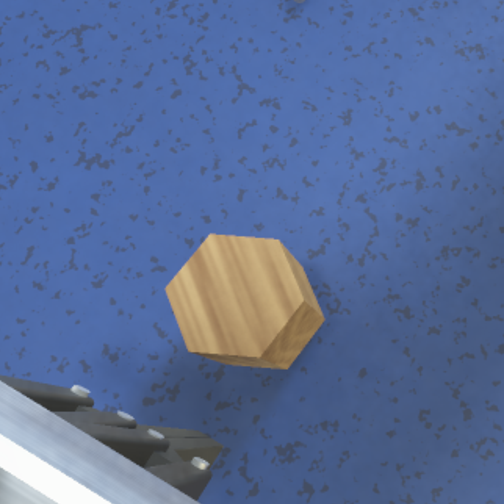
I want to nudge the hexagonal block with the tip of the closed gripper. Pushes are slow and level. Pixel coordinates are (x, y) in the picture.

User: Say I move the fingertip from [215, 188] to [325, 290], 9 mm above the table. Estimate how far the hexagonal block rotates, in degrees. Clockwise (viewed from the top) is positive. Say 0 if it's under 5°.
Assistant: 32
